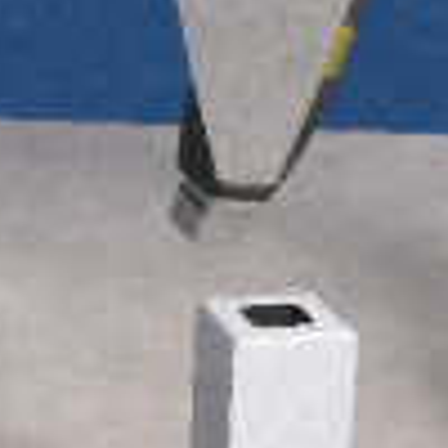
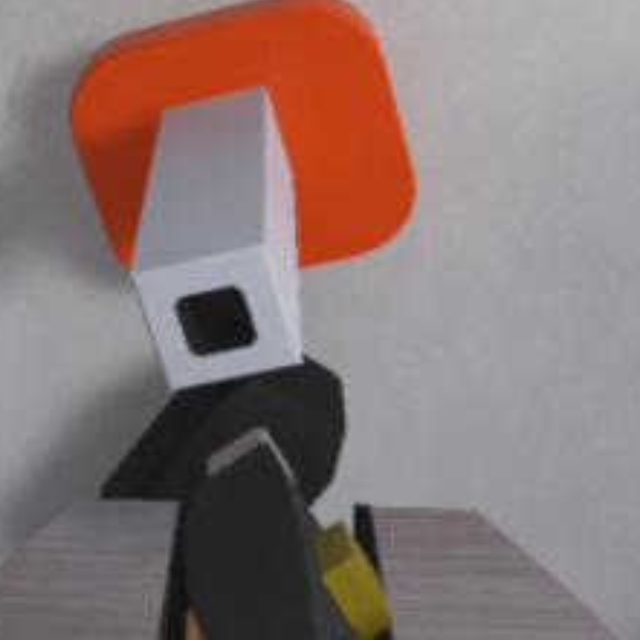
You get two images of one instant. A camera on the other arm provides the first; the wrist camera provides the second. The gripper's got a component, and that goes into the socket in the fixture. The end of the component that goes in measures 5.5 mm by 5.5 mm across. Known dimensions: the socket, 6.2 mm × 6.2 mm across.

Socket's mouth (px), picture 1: (276, 315)
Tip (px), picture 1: (202, 232)
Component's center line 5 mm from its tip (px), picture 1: (221, 185)
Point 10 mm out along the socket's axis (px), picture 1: (281, 214)
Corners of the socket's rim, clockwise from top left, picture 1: (235, 306), (296, 302), (317, 324), (255, 328)
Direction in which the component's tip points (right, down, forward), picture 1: [-0.37, 0.86, 0.35]
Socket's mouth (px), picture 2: (215, 321)
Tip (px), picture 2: (250, 470)
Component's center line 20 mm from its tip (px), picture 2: (280, 607)
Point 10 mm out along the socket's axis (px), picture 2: (210, 397)
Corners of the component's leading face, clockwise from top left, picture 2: (203, 460), (260, 422), (297, 480), (239, 518)
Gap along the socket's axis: 9.0 mm
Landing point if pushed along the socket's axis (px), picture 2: (251, 396)
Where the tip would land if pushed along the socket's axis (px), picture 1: (198, 324)
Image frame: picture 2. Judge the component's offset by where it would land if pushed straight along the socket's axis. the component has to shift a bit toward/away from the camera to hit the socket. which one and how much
toward, 7.3 mm
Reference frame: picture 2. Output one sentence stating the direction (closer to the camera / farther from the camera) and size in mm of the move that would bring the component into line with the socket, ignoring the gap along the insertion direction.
Move it 7.3 mm closer to the camera.
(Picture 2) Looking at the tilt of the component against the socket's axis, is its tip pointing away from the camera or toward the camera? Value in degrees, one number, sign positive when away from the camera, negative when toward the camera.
18
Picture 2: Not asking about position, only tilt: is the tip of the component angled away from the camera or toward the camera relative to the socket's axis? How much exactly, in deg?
Away, 18°
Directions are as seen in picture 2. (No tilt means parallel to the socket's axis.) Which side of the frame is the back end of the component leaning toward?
Right
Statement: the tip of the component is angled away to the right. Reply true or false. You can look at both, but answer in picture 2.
false
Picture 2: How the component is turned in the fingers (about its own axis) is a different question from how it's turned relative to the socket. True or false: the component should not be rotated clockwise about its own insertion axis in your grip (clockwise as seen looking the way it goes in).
False
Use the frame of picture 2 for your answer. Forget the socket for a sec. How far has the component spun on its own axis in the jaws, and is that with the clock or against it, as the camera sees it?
32 degrees against the clock
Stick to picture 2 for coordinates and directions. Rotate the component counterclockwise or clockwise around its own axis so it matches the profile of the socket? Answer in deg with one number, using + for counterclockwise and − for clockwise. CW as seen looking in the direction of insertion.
-16
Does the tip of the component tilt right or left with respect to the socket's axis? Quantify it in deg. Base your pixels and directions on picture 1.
Left, 18°
